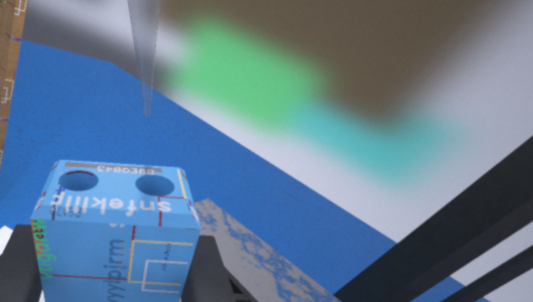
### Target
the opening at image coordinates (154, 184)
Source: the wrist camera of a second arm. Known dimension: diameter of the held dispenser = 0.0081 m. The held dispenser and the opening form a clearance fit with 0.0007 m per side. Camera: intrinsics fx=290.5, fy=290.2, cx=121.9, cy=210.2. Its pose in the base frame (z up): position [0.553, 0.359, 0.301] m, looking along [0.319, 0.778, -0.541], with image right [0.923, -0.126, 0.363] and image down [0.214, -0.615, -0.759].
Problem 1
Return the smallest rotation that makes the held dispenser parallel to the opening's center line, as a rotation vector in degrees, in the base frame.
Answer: [-17, 11, -5]
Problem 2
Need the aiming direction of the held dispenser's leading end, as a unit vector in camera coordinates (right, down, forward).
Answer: [0.10, 0.55, 0.83]
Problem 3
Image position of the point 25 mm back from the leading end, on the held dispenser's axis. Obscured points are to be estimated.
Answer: (144, 21)
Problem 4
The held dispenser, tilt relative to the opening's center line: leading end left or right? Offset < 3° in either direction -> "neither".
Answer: right
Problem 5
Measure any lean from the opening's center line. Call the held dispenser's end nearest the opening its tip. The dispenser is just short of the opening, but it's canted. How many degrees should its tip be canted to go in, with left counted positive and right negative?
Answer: +6.2°
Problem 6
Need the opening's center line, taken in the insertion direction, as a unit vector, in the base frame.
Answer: [0.31, 0.00, -0.95]
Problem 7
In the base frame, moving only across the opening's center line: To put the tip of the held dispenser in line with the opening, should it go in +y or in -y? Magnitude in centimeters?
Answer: -y, 2.54 cm
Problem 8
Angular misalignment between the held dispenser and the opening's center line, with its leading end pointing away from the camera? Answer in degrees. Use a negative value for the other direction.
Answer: +19.8
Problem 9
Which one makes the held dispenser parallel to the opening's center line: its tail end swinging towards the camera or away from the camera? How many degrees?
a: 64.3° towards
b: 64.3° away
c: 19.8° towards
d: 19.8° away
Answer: d
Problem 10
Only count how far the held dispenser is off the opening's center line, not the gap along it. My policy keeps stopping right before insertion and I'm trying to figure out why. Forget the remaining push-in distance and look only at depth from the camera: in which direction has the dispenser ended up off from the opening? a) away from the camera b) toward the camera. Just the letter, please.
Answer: a
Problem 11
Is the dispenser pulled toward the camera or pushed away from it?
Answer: pushed
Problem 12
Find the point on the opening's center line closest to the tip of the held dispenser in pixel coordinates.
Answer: (159, 156)
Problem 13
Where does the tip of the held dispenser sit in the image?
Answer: (147, 115)
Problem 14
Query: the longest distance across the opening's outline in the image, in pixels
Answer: 40 px
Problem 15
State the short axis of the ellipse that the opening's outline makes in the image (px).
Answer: 21 px
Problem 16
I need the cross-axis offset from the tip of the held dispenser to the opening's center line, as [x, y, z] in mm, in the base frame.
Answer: [-2.2, -25.4, -0.7]
